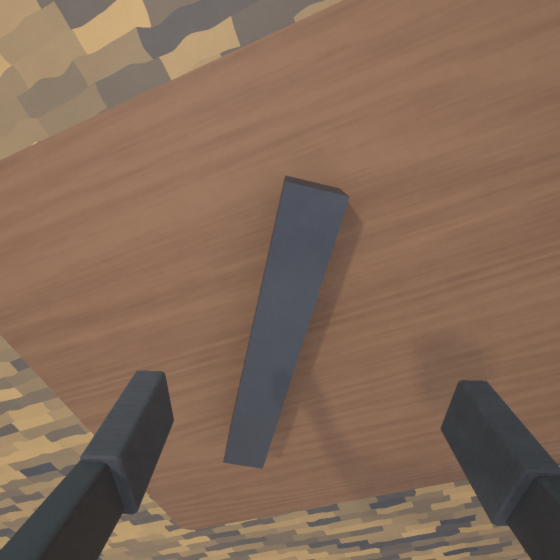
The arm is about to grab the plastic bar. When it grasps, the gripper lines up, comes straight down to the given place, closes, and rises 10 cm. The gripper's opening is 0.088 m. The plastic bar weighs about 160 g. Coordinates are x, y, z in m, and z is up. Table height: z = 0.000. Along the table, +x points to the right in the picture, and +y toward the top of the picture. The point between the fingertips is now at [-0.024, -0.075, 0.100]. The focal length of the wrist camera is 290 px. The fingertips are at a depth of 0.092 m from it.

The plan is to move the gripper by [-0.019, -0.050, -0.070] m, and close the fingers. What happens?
The fingers miss it, and close on air.

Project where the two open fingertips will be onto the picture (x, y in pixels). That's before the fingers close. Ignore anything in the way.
[194, 365] and [338, 370]

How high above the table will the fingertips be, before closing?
0.030 m
